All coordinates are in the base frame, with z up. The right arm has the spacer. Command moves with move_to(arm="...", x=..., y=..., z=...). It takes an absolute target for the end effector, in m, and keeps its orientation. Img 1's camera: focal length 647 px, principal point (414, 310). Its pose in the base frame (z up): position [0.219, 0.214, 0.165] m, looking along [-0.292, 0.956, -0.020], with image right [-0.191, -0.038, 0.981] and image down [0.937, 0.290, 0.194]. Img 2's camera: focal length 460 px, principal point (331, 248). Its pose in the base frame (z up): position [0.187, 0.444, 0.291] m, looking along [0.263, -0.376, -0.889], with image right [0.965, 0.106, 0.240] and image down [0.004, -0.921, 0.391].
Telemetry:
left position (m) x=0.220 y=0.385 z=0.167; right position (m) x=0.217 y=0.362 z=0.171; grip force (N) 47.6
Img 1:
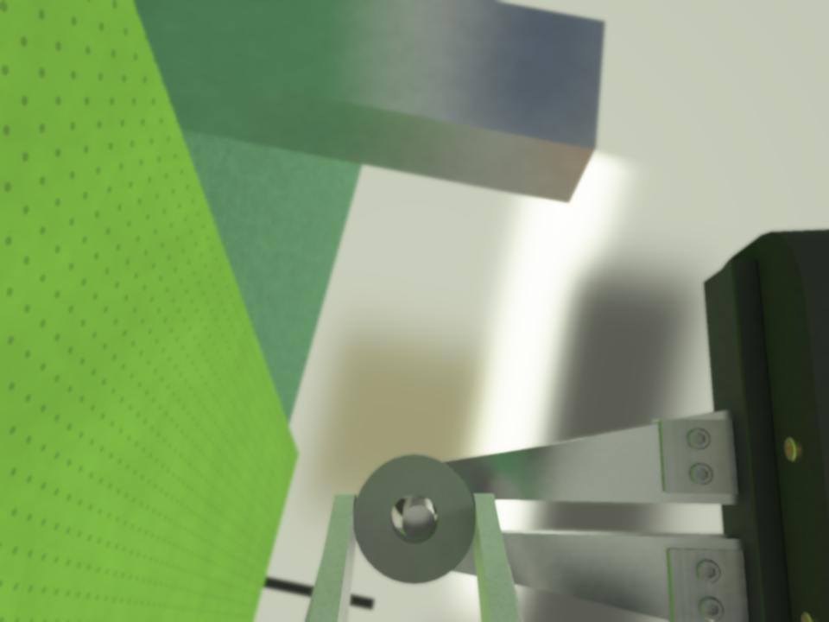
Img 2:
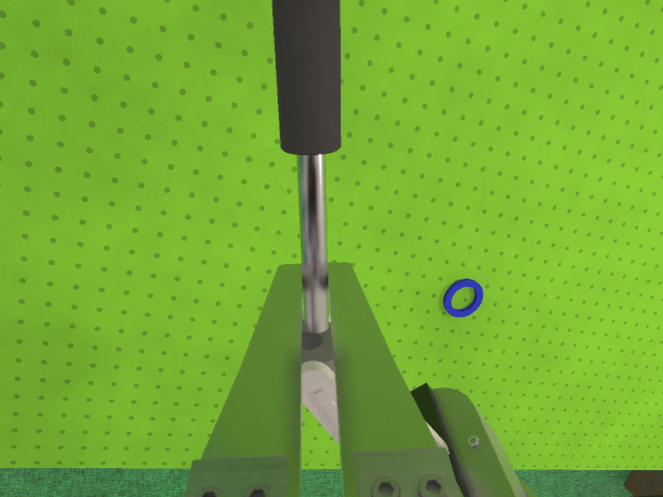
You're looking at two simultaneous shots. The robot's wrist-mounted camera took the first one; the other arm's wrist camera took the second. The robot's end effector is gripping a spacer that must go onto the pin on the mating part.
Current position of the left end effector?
x=0.220 y=0.385 z=0.167
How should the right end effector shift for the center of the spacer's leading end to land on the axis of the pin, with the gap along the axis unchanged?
move_to(arm="right", x=0.220, y=0.362, z=0.173)
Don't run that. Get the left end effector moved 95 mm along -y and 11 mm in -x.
move_to(arm="left", x=0.209, y=0.290, z=0.167)
